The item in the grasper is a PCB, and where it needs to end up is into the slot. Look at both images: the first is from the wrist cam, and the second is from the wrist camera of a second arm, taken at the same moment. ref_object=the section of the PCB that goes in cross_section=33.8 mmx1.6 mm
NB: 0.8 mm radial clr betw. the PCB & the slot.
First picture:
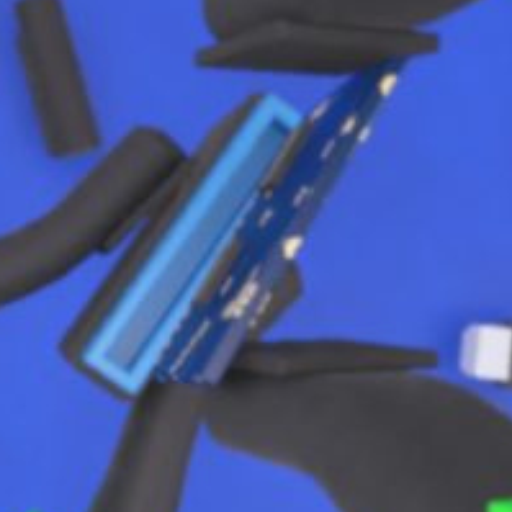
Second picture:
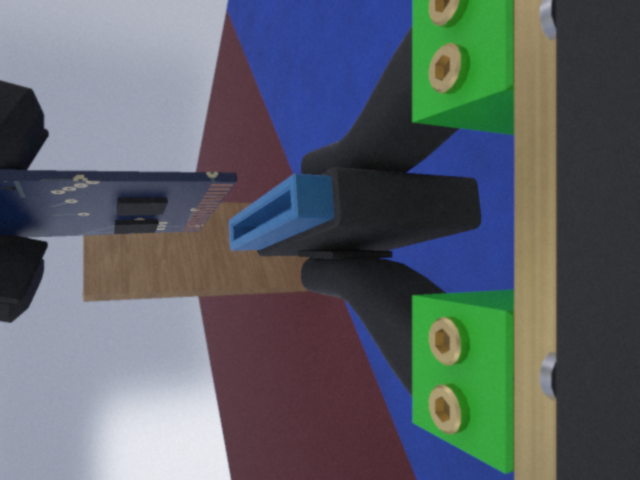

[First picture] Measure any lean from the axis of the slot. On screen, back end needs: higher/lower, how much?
Lower, 3°
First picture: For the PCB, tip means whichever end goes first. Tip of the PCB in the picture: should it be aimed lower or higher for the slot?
higher
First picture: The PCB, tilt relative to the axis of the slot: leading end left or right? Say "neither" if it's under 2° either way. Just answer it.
neither
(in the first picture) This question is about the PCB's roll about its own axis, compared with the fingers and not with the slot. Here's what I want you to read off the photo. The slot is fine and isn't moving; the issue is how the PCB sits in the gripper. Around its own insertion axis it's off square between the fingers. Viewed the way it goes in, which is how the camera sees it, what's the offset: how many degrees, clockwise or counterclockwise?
32 degrees clockwise
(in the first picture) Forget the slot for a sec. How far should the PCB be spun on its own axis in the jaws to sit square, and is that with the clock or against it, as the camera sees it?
32 degrees against the clock
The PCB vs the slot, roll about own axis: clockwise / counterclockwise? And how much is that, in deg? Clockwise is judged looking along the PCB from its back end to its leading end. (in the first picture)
4° counterclockwise
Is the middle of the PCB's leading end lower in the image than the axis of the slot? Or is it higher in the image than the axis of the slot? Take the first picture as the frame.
lower
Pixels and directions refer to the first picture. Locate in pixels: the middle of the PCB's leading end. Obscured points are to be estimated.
(230, 249)
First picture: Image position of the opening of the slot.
(203, 242)
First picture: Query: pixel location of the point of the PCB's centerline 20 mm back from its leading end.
(262, 231)
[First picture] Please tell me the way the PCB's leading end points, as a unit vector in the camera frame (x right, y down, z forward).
[-0.16, 0.05, 0.99]
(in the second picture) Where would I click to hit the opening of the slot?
(255, 218)
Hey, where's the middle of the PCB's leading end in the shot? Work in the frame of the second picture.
(215, 206)
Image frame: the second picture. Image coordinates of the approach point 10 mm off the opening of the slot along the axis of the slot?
(205, 217)
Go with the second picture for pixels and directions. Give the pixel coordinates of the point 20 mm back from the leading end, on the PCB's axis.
(101, 208)
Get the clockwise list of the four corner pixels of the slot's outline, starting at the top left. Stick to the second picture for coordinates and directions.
(231, 226), (289, 188), (290, 207), (231, 240)
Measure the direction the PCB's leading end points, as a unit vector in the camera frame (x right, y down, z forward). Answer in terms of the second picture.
[0.91, -0.05, 0.42]
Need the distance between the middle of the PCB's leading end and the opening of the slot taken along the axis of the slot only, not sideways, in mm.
8.0
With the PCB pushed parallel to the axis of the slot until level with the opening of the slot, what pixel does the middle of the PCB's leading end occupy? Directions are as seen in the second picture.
(255, 207)
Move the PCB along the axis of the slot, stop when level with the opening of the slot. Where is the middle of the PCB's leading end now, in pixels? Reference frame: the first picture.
(218, 252)
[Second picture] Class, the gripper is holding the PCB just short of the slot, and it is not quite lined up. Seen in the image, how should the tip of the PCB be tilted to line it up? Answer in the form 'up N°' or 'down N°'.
down 3°
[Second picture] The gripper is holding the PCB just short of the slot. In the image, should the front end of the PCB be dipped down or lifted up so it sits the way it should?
down
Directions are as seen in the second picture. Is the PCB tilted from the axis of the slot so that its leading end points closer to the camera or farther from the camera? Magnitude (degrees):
1° closer
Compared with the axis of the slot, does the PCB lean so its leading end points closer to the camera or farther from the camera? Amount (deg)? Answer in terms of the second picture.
1° closer
